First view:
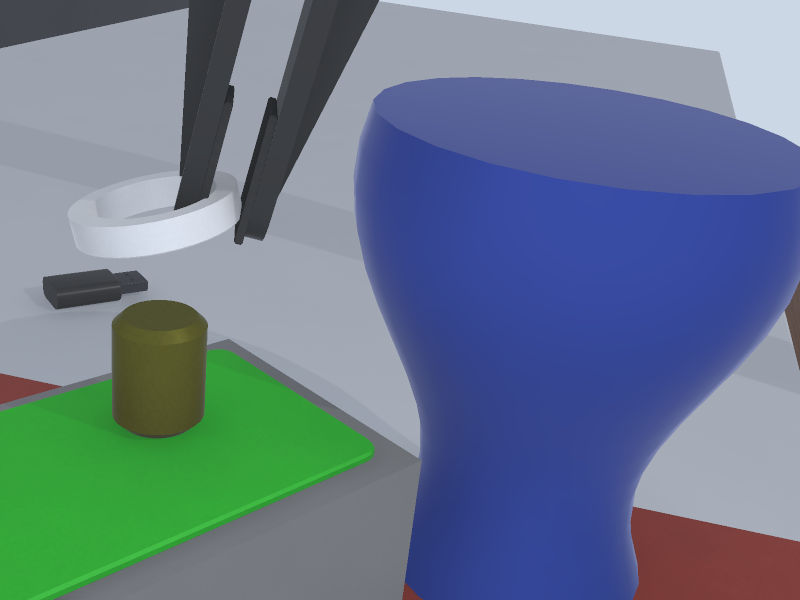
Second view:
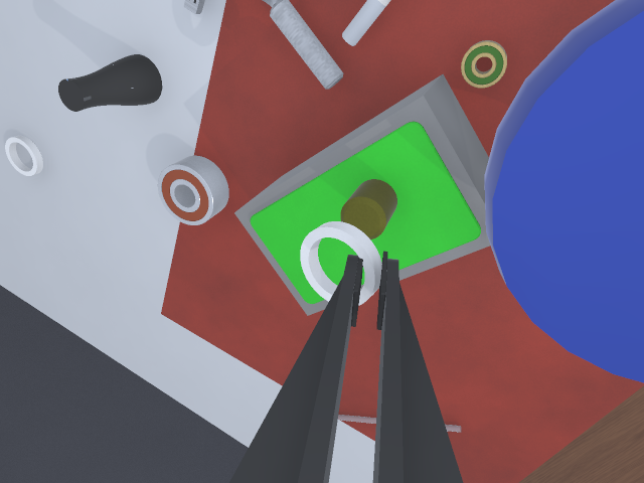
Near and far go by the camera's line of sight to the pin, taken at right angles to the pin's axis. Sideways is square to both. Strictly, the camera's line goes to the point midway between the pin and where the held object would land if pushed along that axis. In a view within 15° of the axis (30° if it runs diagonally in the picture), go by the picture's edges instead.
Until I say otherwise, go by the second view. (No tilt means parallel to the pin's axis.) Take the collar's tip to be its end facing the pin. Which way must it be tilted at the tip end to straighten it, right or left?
left
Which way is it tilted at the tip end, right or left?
right
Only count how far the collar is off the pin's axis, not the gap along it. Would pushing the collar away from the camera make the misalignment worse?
Yes
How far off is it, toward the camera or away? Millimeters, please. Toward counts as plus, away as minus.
-5.7 mm
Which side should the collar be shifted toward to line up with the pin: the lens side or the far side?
the lens side
